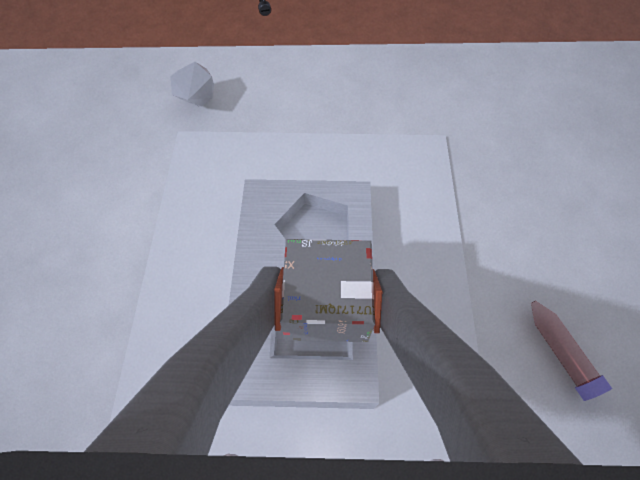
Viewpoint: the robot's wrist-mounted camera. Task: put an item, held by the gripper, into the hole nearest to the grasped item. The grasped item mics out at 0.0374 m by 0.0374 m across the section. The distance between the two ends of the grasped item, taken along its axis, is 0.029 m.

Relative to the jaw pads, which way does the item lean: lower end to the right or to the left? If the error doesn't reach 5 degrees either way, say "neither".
neither
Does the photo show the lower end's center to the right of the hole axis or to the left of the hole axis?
right
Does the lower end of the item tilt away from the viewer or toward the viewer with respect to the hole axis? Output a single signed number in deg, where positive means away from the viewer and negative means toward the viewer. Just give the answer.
0
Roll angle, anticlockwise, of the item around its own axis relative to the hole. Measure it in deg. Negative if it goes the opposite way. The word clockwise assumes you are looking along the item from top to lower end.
0
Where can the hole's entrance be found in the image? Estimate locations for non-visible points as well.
(312, 318)
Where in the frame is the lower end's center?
(327, 302)
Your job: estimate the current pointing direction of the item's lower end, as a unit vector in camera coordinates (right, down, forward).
[0.00, 0.47, 0.88]
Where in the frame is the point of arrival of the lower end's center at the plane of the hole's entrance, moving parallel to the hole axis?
(326, 319)
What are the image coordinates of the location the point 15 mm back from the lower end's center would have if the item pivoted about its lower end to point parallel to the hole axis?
(327, 290)
